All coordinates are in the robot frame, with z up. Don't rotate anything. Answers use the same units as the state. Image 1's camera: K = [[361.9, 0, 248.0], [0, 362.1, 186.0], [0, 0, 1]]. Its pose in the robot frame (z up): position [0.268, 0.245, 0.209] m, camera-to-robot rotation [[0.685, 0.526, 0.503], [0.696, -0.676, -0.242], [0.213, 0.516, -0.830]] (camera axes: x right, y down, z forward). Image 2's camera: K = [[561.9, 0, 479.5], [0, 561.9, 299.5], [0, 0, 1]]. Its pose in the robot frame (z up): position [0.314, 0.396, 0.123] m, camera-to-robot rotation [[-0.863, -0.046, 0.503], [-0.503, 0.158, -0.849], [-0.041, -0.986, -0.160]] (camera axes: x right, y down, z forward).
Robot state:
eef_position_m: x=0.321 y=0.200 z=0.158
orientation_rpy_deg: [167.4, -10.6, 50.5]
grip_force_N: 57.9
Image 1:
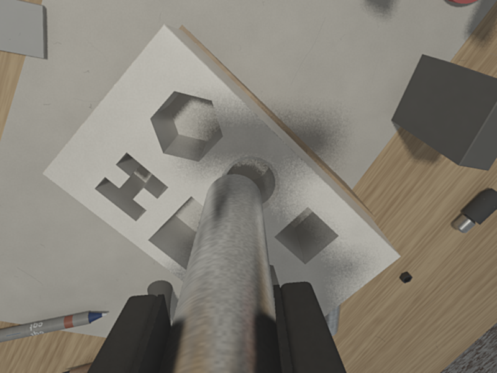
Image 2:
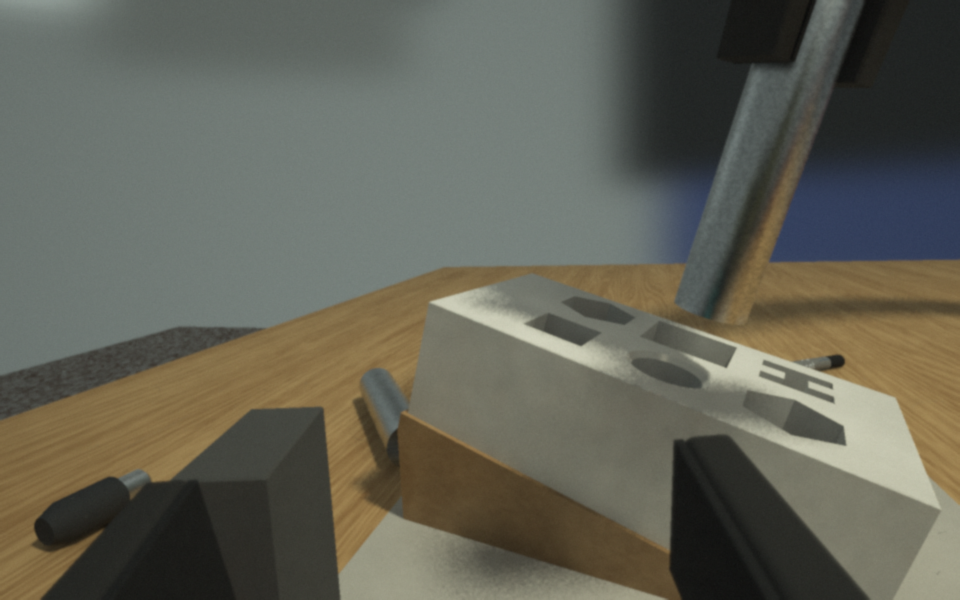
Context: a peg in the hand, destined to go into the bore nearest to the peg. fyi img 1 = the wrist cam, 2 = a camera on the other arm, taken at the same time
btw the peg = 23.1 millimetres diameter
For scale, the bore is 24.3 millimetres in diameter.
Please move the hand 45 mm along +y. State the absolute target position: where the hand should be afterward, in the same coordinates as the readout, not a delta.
x=0.321 y=0.245 z=0.158
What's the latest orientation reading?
[167.4, -10.6, 50.5]
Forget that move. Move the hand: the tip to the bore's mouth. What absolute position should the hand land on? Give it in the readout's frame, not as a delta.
x=0.333 y=0.204 z=0.138
